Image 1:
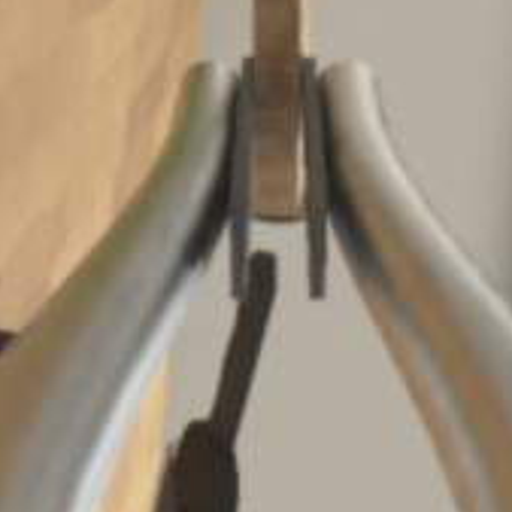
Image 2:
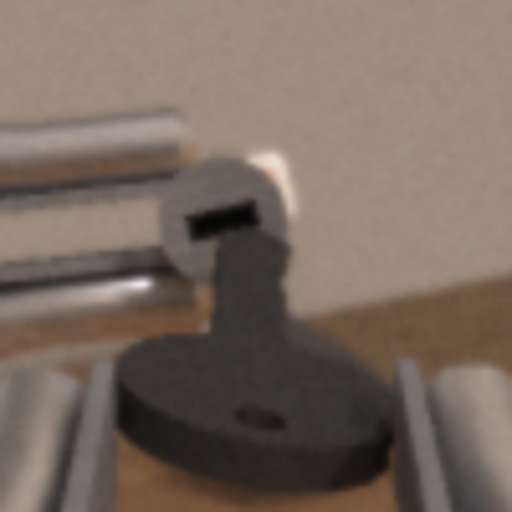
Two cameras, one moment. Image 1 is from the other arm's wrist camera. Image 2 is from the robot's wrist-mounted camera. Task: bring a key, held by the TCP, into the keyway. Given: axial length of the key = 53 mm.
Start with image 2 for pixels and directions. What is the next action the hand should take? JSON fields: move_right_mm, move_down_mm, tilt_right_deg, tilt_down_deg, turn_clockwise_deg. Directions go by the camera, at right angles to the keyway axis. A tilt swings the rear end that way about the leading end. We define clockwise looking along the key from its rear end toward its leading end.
{"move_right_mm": -3.3, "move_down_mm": -1.4, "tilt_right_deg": -2, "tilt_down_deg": -12, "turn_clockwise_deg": -24}
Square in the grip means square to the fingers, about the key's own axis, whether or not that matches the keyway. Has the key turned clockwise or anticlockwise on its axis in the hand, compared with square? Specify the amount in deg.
clockwise, 10.8°
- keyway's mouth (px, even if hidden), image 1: x=280, y=201
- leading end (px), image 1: x=266, y=254
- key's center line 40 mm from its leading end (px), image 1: x=207, y=479
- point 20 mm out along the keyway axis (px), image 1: x=278, y=333
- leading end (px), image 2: x=253, y=243
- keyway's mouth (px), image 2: x=223, y=221
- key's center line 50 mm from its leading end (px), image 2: x=255, y=449
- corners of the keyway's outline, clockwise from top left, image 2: x=184, y=216, x=255, y=199, x=262, y=227, x=190, y=243
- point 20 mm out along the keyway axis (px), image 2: x=214, y=237
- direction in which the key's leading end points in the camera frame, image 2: [0.04, -0.28, 0.96]
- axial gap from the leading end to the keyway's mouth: 9.4 mm
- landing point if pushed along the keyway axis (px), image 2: x=256, y=235
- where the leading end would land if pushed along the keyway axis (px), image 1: x=267, y=191
